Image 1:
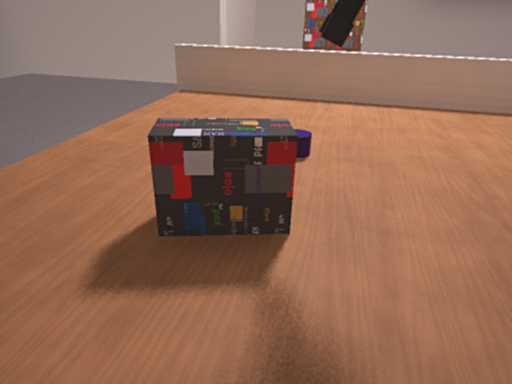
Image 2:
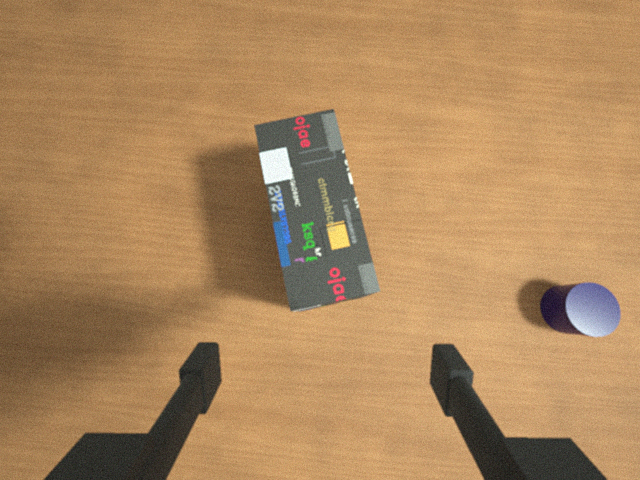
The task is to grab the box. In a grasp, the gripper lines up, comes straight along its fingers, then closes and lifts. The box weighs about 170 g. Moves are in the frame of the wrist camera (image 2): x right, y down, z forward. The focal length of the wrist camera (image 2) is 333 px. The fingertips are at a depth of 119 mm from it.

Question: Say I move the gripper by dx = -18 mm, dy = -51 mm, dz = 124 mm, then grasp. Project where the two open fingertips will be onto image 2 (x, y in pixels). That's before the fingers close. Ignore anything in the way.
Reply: (246, 230) and (348, 230)

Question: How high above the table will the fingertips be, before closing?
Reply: 64 mm

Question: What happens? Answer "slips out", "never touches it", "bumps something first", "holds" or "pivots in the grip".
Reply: bumps something first
